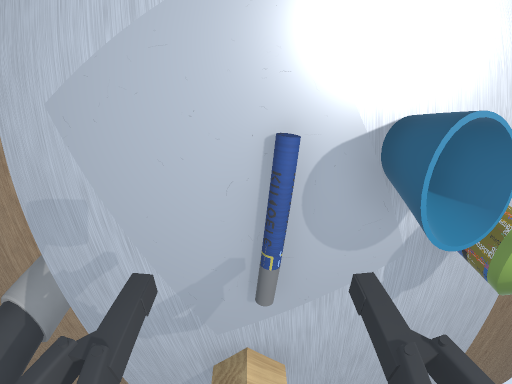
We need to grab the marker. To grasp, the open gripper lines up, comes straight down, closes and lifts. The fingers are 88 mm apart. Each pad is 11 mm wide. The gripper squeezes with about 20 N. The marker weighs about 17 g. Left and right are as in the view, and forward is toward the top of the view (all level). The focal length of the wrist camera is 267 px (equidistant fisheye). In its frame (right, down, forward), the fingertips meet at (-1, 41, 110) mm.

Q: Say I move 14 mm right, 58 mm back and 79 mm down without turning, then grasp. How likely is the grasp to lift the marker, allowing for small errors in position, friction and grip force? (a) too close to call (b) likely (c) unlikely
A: a

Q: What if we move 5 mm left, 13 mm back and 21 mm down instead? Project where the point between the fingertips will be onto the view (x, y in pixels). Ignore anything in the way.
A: (244, 278)

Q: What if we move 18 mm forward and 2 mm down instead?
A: (252, 250)
